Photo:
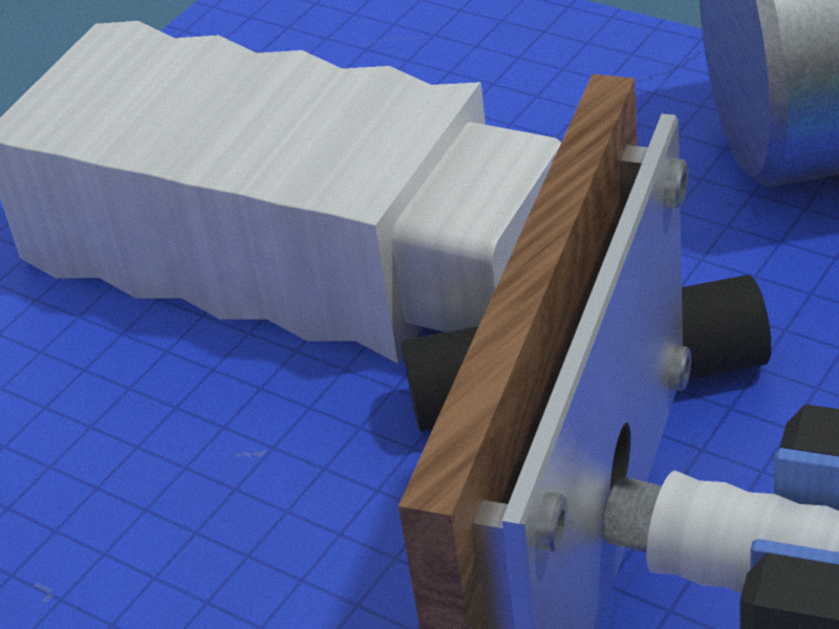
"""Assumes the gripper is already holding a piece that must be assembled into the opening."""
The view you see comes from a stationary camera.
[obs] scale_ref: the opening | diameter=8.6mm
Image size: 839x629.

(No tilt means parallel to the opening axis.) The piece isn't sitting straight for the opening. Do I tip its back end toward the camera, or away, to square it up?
Away

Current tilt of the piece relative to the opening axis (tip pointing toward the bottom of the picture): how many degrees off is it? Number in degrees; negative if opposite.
-4

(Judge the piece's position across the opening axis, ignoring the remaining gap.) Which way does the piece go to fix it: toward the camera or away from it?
Away from the camera, 2 mm.

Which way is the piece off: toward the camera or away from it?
Toward the camera, 2 mm.
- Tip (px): (614, 509)
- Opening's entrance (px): (620, 463)
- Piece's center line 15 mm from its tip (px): (746, 541)
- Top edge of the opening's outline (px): (626, 425)
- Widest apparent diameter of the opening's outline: 77 px
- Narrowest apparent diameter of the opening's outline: 15 px
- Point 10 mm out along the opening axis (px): (709, 478)

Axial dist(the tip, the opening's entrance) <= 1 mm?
Yes
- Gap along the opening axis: 1 mm
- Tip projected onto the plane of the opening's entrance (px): (610, 508)
